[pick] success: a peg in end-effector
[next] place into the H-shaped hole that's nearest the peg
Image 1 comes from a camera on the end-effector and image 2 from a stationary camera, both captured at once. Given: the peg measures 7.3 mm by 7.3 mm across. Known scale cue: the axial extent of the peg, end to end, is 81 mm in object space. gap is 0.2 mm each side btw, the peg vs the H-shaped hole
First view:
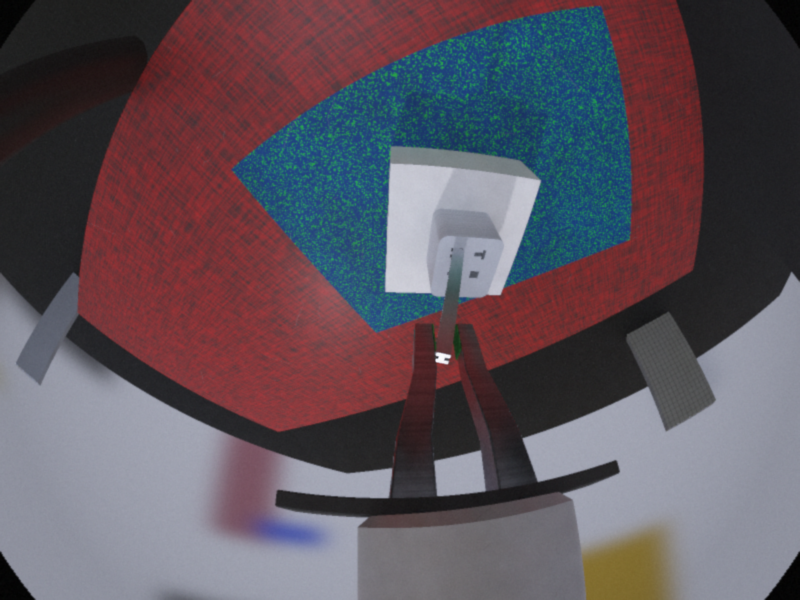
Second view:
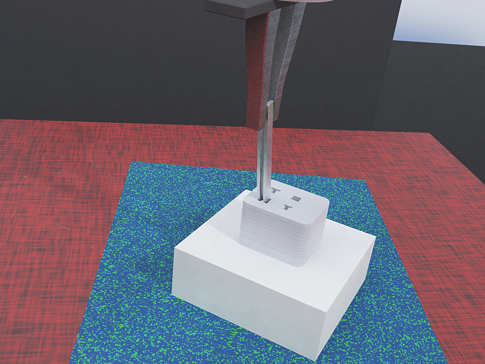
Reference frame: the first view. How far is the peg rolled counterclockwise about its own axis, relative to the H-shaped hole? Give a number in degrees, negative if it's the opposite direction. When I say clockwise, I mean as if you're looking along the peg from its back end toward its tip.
0
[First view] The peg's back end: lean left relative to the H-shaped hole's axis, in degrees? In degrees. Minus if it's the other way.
+14
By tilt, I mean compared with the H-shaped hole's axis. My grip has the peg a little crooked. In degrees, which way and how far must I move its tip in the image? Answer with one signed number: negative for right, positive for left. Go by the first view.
14°
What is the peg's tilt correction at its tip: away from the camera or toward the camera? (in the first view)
The tip needs 5° toward the camera.
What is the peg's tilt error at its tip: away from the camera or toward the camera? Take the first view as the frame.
The tip is off by 5° away from the camera.
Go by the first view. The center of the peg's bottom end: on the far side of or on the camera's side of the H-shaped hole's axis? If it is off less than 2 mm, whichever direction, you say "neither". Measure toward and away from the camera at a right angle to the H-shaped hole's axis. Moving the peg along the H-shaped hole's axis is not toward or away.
neither
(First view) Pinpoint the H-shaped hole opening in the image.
[456, 253]
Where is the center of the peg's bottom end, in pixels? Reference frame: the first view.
[457, 253]
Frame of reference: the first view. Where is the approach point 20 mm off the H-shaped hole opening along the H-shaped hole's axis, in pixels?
[461, 273]
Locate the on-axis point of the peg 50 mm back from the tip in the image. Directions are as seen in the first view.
[449, 308]
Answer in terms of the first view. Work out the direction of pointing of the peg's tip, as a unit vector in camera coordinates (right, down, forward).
[0.23, -0.69, 0.68]
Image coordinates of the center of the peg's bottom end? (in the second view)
[263, 197]
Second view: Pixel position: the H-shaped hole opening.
[264, 199]
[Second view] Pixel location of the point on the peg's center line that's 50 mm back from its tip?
[264, 141]
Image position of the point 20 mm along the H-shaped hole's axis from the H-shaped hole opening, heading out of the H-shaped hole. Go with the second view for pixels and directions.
[267, 174]
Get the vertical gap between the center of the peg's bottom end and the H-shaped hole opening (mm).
1 mm
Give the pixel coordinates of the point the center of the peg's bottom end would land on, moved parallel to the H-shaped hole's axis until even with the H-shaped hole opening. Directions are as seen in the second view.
[263, 198]
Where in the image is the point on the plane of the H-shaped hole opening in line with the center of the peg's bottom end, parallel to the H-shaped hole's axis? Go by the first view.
[457, 252]
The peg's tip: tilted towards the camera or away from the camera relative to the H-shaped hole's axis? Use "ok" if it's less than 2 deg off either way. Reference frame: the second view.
away
